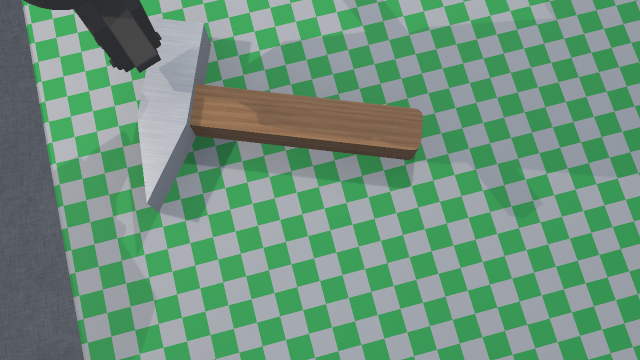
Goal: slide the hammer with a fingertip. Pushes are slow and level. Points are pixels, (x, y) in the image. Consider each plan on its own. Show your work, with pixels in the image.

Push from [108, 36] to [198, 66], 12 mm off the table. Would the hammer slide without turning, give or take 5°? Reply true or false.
Center of mass: [182, 101]
Looking along the push, its line passes 27 mm left of the center of mass.
Pushing on the left turns it clockwise.
Answer: false

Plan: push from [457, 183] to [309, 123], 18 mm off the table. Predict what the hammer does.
Center of mass: [182, 101]
Looking along the push, its line passes 17 mm right of the center of mass.
Pushing on the right turns it counterclockwise.
Answer: It slides, and turns counterclockwise by about 15° (seen from above).

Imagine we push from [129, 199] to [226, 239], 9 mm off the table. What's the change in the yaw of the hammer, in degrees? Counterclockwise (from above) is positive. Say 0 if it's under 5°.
Center of mass: [182, 101]
Looking along the push, its line passes 70 mm right of the center of mass.
Pushing on the right turns it counterclockwise.
Answer: 23

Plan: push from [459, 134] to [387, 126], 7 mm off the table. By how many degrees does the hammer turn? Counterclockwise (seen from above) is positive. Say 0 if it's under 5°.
Center of mass: [182, 101]
Looking along the push, its line passes 1 mm right of the center of mass.
That leaves almost no lever to turn it.
Answer: 0
